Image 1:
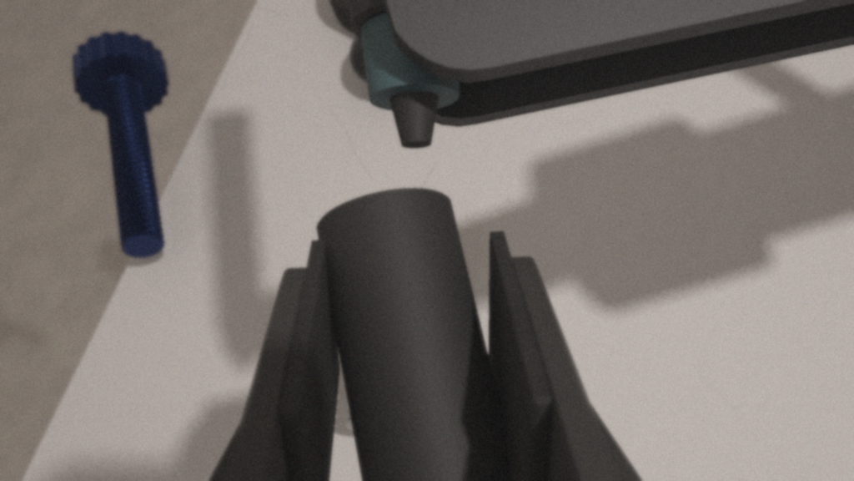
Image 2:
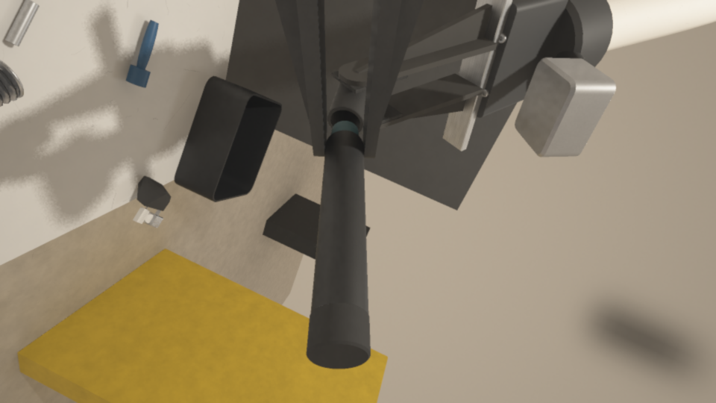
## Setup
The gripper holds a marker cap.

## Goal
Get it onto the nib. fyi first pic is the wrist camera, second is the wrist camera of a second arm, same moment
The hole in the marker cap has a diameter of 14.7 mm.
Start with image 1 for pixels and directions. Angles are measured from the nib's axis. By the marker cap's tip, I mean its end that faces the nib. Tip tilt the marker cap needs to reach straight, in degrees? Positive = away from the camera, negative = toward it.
-11°
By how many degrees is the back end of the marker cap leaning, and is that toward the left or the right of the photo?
9°, toward the right.
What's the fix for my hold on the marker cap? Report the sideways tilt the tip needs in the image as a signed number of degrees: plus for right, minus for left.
9°
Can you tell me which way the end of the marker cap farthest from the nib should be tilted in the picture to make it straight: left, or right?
Left
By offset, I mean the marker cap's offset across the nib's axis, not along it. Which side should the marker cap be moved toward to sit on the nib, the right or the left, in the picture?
right
